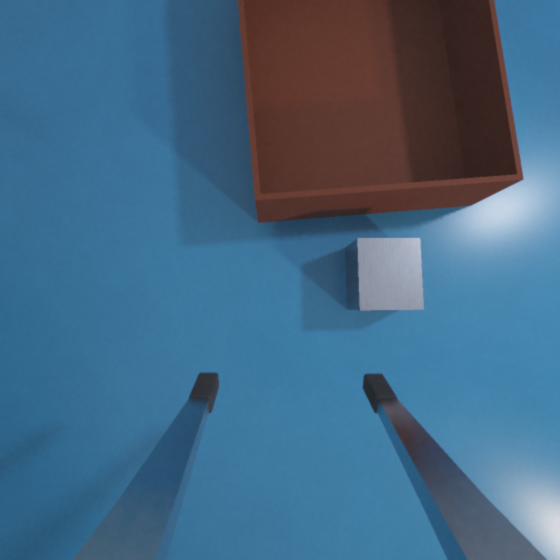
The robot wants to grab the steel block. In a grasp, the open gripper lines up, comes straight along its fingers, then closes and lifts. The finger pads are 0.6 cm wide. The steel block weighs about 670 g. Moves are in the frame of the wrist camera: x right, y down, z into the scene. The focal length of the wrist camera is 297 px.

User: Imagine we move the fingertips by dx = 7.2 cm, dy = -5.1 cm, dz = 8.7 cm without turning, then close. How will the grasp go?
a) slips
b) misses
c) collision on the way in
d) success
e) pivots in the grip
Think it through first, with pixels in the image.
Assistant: Open fingertips: (339, 272) and (426, 274)
Their height above the table: 2.6 cm
Way in: clear.
The fingers overlap it by 1.2 cm from their tips.
Width at the pads: 4.6 cm
Once gripped, the pads press on it head-on.
Weight: about 670 g
Center of mass: (381, 276)
The pads can hold that.
Answer: d

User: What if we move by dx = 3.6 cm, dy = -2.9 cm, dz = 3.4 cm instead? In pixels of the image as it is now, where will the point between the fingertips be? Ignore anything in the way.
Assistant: (351, 309)

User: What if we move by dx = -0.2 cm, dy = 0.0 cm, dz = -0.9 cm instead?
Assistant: (287, 387)

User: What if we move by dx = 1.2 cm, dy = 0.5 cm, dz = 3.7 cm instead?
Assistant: (309, 367)

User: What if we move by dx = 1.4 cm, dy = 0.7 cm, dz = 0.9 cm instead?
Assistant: (318, 389)
